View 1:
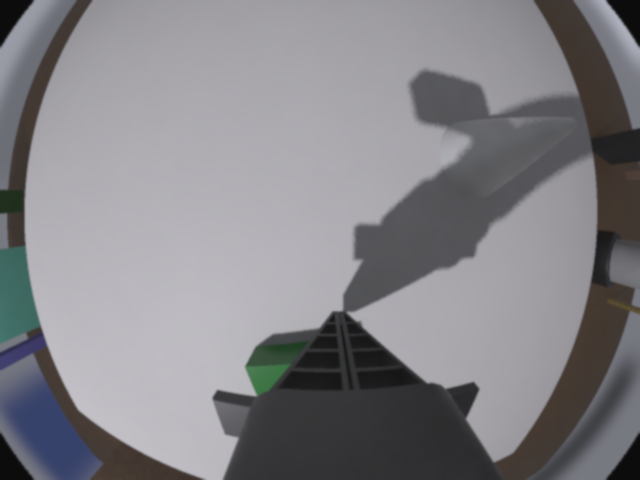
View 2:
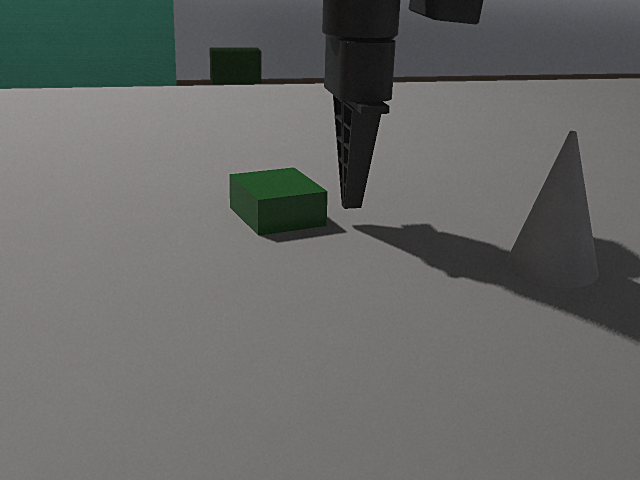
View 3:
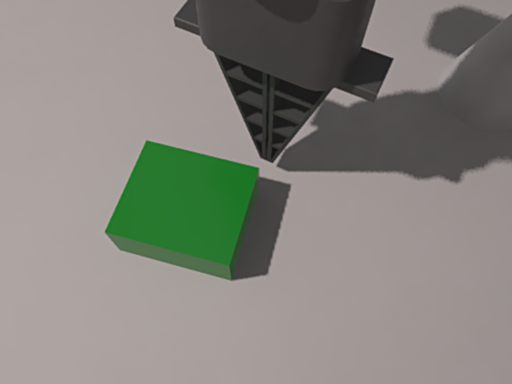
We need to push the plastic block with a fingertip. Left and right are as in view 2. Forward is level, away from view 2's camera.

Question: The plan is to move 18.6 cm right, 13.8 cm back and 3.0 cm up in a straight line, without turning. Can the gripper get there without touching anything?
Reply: No
